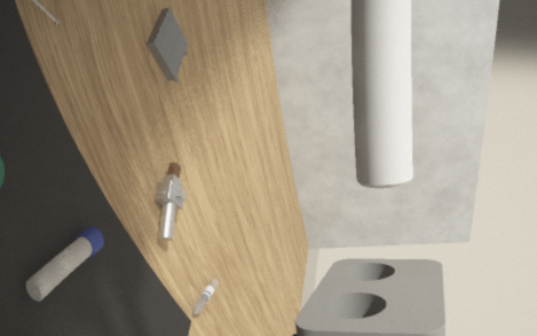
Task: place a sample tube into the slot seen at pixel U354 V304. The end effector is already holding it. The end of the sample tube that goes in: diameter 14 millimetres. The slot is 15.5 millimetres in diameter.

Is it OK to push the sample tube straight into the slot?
No. Swing the sample tube's tail end 6° further from the camera, pivoting on its tip. Shift the sample tube 8 mm to the left and 11 mm nearer to the camera. Then push it straight in.
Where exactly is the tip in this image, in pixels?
(384, 181)
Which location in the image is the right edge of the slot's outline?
(386, 303)
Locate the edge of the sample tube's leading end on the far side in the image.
(383, 175)
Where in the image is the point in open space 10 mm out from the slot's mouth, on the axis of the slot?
(352, 265)
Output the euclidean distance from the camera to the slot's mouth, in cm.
10.3 cm
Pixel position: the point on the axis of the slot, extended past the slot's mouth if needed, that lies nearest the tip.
(349, 189)
